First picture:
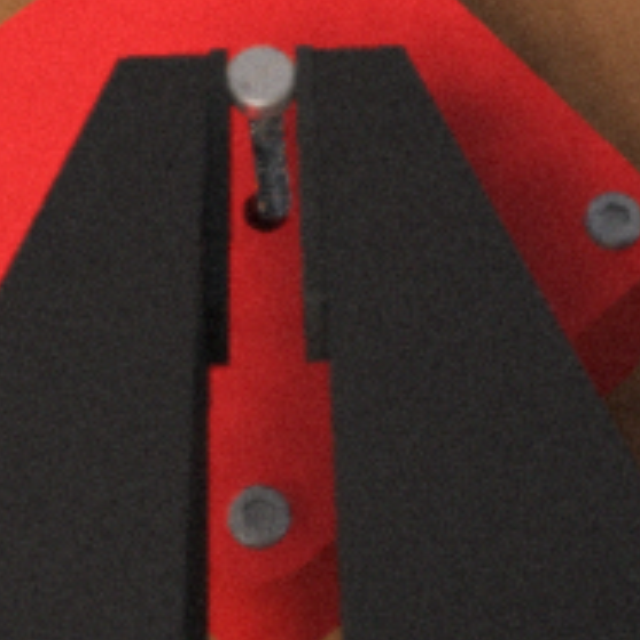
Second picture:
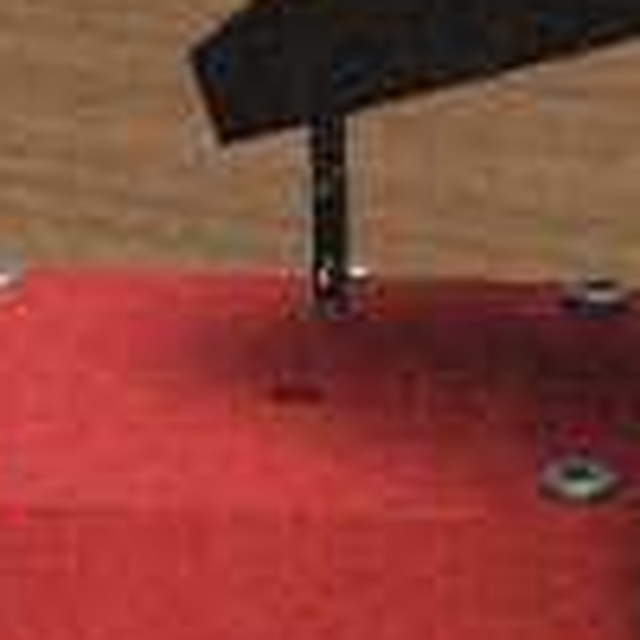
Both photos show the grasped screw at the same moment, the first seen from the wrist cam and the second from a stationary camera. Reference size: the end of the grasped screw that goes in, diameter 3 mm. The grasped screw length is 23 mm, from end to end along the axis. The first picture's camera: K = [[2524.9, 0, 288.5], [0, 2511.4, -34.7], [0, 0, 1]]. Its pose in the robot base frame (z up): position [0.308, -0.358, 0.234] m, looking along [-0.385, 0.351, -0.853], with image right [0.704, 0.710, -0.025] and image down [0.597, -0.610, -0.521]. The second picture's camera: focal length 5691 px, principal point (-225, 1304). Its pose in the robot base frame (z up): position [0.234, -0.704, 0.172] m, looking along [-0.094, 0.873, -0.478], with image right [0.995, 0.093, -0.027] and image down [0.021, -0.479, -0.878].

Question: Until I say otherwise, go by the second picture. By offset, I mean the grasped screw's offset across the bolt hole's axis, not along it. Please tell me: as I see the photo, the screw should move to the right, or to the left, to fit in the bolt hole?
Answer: To the left
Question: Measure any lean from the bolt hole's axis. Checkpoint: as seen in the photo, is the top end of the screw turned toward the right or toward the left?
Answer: left
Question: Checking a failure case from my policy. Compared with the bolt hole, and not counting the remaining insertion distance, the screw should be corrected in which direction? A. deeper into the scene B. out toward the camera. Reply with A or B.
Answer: A
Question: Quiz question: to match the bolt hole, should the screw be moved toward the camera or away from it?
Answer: Away from it
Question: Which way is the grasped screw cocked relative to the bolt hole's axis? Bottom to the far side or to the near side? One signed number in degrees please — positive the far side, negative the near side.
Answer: -1
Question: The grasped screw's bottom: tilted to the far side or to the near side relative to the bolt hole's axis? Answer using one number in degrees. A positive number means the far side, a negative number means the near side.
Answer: -1
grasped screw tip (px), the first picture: (274, 204)
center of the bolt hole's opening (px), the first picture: (266, 210)
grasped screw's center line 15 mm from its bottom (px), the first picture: (265, 120)
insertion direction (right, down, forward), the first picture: [0.03, 0.52, 0.85]
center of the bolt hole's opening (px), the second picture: (295, 394)
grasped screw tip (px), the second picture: (331, 314)
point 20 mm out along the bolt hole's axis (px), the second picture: (300, 136)
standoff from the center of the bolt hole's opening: 6.8 mm
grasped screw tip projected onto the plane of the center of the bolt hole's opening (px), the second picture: (330, 400)
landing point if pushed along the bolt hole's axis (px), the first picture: (276, 237)
